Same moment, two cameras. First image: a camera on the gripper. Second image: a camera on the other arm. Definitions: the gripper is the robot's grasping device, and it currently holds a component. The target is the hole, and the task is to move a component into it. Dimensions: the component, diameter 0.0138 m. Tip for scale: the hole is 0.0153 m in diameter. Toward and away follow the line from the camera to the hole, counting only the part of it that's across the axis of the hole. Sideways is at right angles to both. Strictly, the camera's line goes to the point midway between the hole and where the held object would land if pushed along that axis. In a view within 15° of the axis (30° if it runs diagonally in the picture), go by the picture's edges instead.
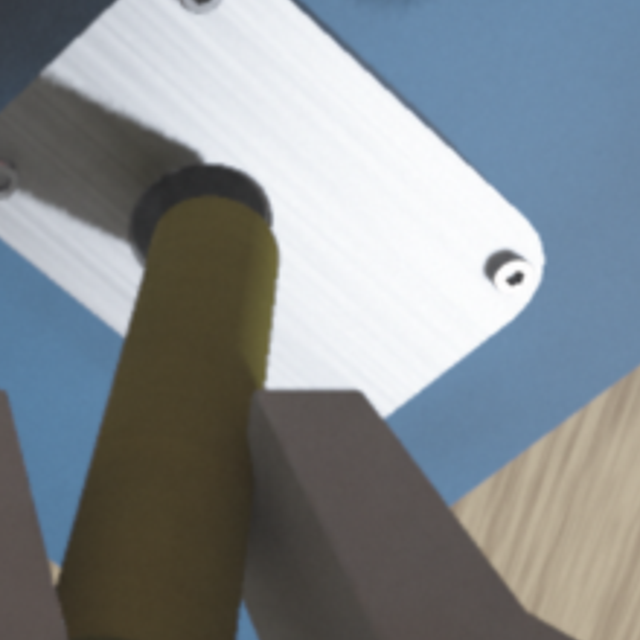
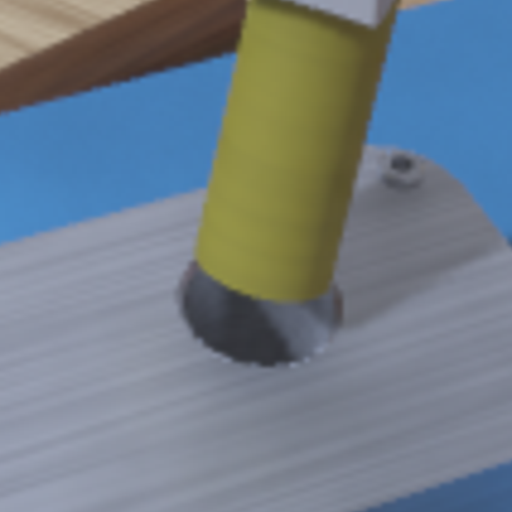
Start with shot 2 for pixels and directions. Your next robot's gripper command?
Tilt the component's back end 7° left and 21° towards the camera, pivoting on its tip. Then push it straight in.
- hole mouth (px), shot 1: (200, 226)
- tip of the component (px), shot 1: (215, 251)
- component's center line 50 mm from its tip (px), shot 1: (155, 558)
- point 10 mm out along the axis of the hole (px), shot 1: (226, 274)
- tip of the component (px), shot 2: (262, 265)
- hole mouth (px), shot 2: (259, 301)
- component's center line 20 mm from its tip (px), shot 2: (305, 82)
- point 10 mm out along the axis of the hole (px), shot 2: (265, 232)
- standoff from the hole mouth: 5.4 mm
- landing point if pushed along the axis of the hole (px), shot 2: (259, 301)
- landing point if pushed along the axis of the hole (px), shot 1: (201, 226)
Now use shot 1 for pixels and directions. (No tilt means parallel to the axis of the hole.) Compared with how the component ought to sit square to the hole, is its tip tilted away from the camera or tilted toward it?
Away from the camera
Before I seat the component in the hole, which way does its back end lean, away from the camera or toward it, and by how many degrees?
Toward the camera, by 12 degrees.
